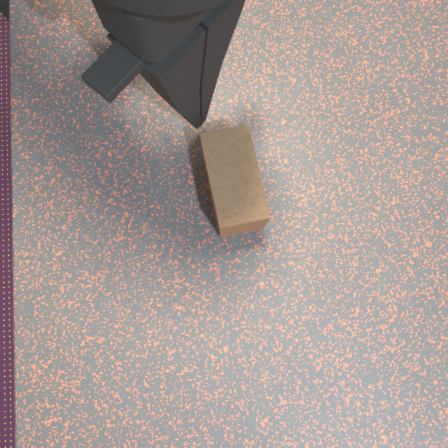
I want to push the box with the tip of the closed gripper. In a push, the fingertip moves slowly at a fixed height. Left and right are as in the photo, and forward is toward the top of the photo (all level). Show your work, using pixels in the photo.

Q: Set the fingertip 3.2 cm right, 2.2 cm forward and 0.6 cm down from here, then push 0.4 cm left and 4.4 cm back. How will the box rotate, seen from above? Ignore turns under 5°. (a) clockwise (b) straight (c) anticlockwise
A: Center of mass: [233, 185]
Path: [240, 98] to [235, 153]
The line of the push goes through the center of mass.
That leaves almost no lever to turn it.
Answer: b
